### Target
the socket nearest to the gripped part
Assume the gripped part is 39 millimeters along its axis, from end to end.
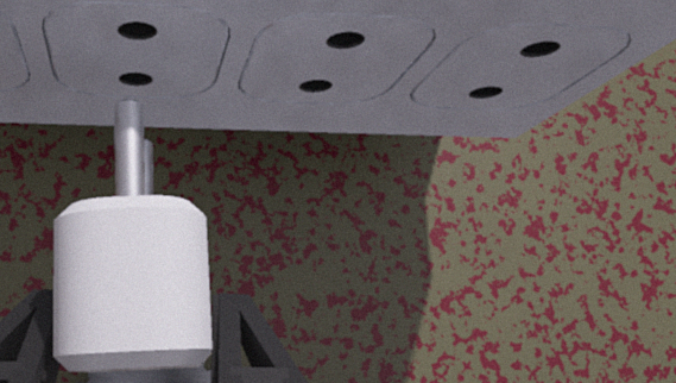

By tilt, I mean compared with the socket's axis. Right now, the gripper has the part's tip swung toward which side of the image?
Left
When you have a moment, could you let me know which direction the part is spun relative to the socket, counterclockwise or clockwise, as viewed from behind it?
Counterclockwise
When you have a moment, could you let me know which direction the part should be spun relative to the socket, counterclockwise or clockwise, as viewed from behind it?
Clockwise
